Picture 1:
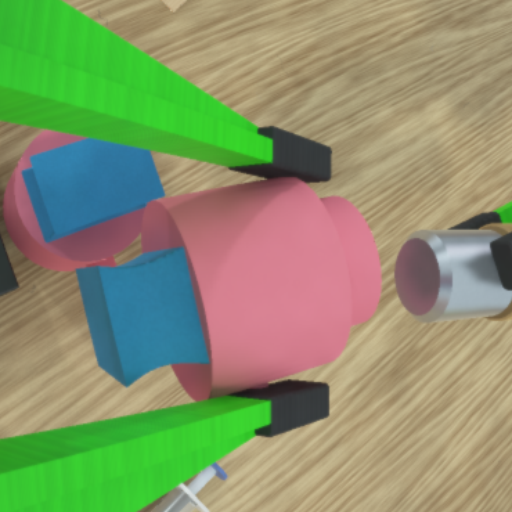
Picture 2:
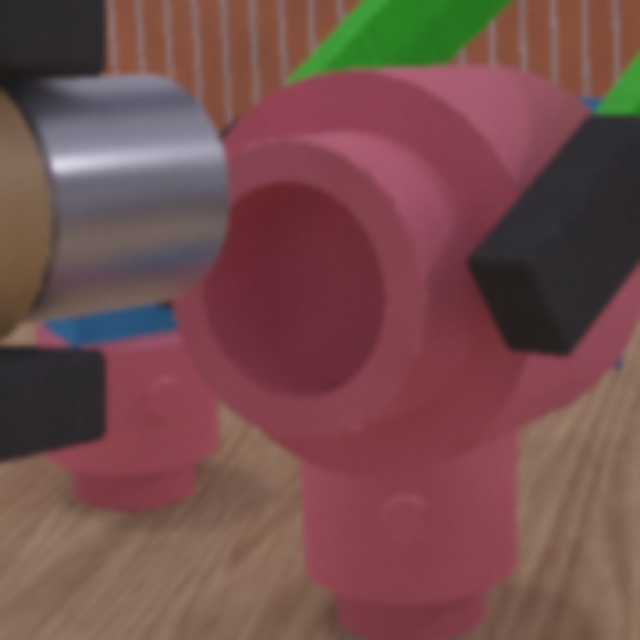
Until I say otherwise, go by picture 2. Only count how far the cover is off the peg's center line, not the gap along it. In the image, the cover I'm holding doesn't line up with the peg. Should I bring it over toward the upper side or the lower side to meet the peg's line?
upper

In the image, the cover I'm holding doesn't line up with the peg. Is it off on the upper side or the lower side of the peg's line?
lower

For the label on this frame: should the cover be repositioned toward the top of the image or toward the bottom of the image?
Top

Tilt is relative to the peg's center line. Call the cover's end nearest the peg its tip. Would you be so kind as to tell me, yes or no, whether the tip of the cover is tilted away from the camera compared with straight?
No

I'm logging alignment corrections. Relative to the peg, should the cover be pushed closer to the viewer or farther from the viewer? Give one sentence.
It should be pushed farther from the viewer.

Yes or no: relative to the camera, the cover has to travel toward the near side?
No

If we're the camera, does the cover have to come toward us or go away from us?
away from us
